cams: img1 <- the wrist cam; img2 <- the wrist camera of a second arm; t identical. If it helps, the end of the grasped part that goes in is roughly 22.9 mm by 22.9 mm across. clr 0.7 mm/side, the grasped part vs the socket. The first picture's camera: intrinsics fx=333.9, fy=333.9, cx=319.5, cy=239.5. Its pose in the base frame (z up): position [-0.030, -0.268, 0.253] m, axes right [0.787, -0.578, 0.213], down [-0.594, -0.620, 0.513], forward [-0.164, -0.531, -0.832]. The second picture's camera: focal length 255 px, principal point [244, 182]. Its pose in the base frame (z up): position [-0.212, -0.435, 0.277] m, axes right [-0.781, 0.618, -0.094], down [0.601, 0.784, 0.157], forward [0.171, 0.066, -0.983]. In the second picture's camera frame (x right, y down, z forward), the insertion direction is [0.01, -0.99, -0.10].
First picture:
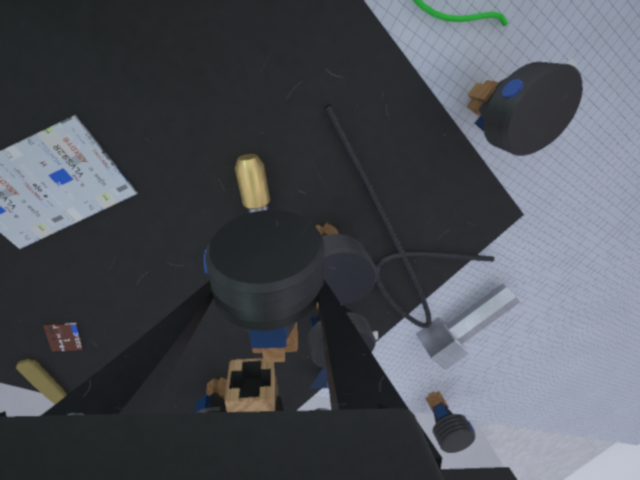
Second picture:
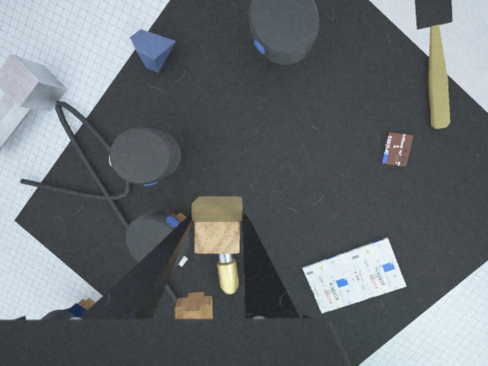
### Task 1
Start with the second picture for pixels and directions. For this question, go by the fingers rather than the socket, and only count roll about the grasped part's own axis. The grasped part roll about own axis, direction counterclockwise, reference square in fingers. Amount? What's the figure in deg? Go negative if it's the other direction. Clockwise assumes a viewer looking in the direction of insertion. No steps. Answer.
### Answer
0
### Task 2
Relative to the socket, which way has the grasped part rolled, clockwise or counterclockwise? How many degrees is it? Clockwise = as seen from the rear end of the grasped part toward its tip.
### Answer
3° clockwise
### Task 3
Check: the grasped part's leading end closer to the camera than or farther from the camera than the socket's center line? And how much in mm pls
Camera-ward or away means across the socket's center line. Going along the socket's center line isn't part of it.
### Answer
2 mm closer
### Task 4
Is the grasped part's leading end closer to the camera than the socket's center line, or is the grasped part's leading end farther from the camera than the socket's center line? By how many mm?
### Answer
2 mm closer
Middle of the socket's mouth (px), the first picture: [250, 378]
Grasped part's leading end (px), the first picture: [275, 344]
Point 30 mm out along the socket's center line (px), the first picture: [246, 346]
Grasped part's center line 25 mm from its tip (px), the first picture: [272, 311]
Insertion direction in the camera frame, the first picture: [-0.05, 0.82, 0.57]
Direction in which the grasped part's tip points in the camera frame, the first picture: [-0.01, 0.82, 0.57]
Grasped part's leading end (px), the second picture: [194, 301]
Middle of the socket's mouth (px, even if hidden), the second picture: [218, 245]
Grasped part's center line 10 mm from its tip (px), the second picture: [194, 315]
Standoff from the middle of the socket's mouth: 36 mm
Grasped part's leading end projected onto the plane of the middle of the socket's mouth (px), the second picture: [193, 247]
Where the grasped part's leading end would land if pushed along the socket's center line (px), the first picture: [277, 383]
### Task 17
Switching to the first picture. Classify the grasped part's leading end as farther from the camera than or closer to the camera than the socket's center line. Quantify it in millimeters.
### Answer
6 mm closer
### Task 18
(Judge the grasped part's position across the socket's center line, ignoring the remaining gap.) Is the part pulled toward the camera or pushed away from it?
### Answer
pulled
